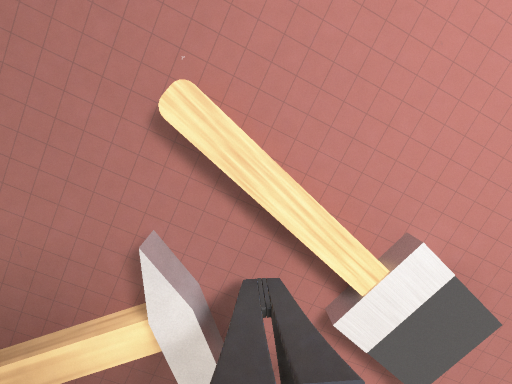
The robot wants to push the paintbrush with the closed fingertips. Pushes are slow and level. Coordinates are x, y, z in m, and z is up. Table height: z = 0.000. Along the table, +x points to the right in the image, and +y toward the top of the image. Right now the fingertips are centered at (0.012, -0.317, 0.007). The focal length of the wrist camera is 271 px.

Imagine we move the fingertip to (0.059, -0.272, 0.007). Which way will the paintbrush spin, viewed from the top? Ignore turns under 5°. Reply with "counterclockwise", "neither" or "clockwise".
clockwise
